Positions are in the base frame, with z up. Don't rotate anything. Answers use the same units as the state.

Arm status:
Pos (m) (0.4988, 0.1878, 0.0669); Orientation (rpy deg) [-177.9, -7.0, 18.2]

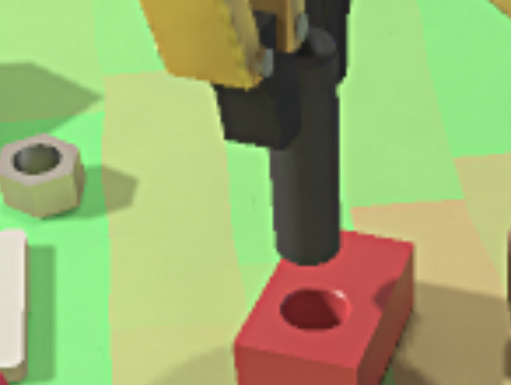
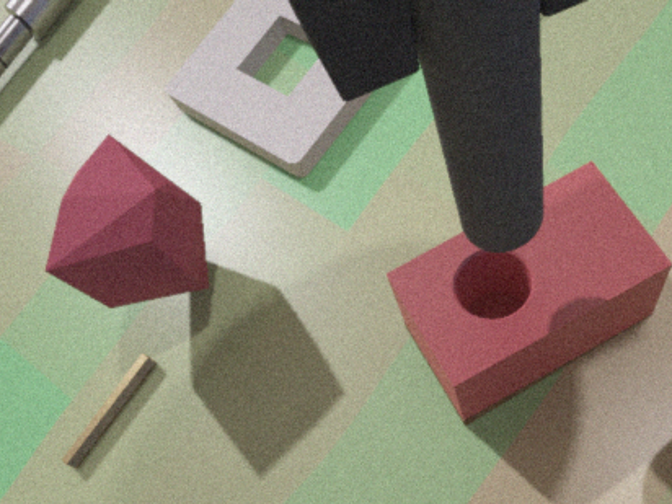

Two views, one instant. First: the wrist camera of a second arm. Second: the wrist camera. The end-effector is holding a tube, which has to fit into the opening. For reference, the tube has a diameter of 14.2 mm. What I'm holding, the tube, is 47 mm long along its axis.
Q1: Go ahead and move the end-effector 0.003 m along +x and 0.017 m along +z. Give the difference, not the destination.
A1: (0.0030, 0.0000, 0.0170)
